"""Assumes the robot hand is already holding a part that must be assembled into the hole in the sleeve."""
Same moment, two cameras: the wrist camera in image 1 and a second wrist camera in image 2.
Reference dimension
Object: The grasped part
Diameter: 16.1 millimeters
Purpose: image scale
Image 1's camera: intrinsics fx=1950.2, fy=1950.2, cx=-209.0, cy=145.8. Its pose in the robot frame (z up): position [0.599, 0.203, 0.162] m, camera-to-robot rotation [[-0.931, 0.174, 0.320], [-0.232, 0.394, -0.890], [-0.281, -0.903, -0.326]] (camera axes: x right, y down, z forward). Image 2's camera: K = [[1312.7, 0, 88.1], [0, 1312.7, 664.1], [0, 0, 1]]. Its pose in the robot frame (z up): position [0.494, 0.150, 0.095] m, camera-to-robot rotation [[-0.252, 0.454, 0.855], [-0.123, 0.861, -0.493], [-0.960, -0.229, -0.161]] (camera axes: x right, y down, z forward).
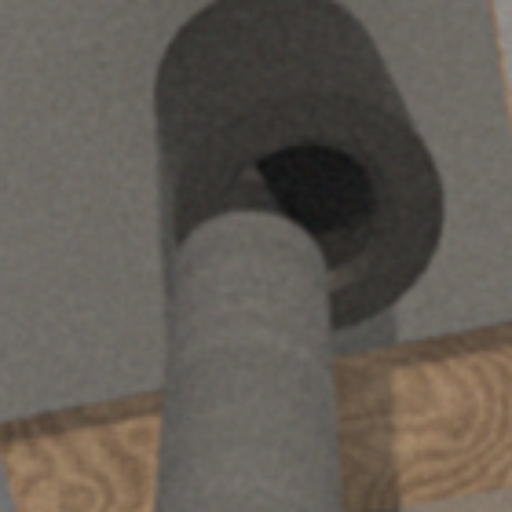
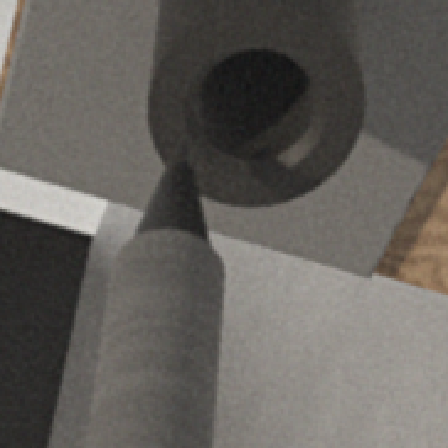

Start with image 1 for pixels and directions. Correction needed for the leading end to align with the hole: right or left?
right
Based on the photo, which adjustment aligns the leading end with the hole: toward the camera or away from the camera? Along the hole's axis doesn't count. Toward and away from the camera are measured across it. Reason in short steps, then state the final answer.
Image 1: leading end at [250, 172], hole at [307, 216]
Image 2: leading end at [182, 144], hole at [255, 112]
Let g be the gap along the axis, d the offset away from image 1's camera, and s the offset to the right in image 1
s ≈ -5.1 mm
In image 1 it looks -6.9 mm out along the axis: 0.42 g + 0.91 d + 0.02 s = -6.9
In image 2 it looks -10.7 mm across the axis (right is positive): 0.96 d + 0.28 s = -10.7
Solving: g = 4.7 mm, d = -9.7 mm
So: away
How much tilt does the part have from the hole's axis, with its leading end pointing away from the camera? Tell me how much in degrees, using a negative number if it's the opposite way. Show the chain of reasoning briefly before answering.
Leading end at [250, 172]
50 mm back along its center line: [248, 385]
If it were straight, that would be at [302, 371]
The difference has a component of 2.4 px away from the camera
At about 9.23 px/mm, that's 2.4 / 9.23 = 0.3 mm
Its tail end leans asin(0.3 / 50) = 0° that way
So: 0
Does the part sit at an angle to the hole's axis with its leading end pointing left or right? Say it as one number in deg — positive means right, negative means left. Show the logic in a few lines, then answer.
Leading end at [250, 172]
50 mm back along its center line: [248, 385]
If it were straight, that would be at [302, 371]
The difference has a component of 56.1 px left
At about 10.6 px/mm, that's 56.1 / 10.6 = 5.3 mm
Its tail end leans asin(5.3 / 50) = 6° that way, so its leading end points right
So: 6
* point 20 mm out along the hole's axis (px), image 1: [330, 287]
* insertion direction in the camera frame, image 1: [0.12, -0.37, 0.92]
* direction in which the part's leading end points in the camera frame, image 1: [0.21, -0.40, 0.89]
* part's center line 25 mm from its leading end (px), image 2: [169, 261]
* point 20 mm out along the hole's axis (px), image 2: [253, 190]
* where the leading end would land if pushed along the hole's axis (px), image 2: [183, 127]
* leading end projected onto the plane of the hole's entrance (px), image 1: [246, 157]
